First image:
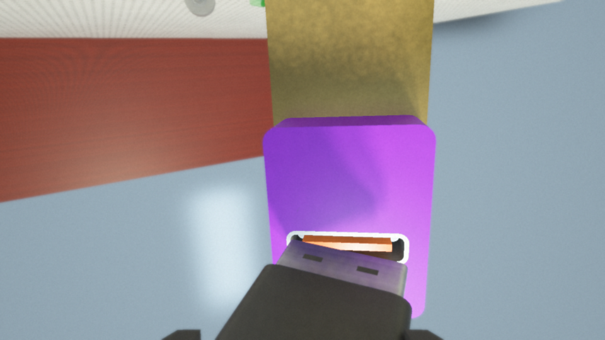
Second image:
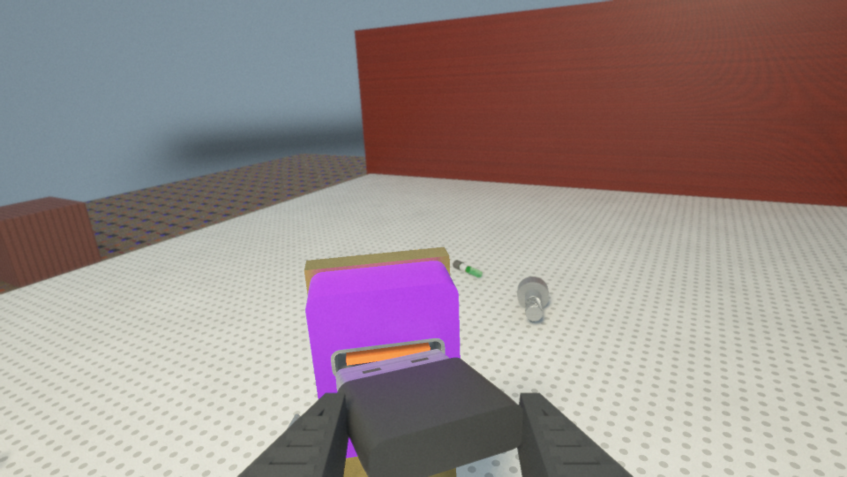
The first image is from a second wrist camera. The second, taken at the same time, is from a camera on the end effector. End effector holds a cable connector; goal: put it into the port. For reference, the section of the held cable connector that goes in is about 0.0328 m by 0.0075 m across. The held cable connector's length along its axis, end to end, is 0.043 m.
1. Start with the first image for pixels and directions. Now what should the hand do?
Tilt the cable connector's back end 13° right and 11° closer to the camera, pivoting on its leading end. Turn it 2° counterclockwise, as seen from its back end. Then guide it straight in.
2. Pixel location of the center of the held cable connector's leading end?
[345, 260]
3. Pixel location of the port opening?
[346, 247]
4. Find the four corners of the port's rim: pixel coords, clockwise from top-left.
[289, 234], [405, 237], [403, 261], [291, 257]
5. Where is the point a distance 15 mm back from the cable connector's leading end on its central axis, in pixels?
[328, 302]
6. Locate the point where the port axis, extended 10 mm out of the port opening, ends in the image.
[344, 267]
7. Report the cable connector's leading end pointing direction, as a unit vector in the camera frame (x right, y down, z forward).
[0.37, -0.45, 0.81]
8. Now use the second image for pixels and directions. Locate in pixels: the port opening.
[389, 358]
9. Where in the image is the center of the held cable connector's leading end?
[391, 370]
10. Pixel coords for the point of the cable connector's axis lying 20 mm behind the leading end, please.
[415, 399]
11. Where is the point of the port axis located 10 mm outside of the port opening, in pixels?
[392, 377]
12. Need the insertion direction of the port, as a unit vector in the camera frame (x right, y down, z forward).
[-0.15, -0.32, 0.94]
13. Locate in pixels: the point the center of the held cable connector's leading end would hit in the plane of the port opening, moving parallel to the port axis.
[389, 357]
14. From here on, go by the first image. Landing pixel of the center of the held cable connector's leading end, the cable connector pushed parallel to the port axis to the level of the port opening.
[346, 248]
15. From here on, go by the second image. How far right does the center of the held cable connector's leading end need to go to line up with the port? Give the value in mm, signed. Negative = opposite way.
0.0
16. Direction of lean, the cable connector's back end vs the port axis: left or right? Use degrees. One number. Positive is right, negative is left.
14
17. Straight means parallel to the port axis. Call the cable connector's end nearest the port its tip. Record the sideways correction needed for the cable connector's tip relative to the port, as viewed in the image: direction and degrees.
Right, 14°
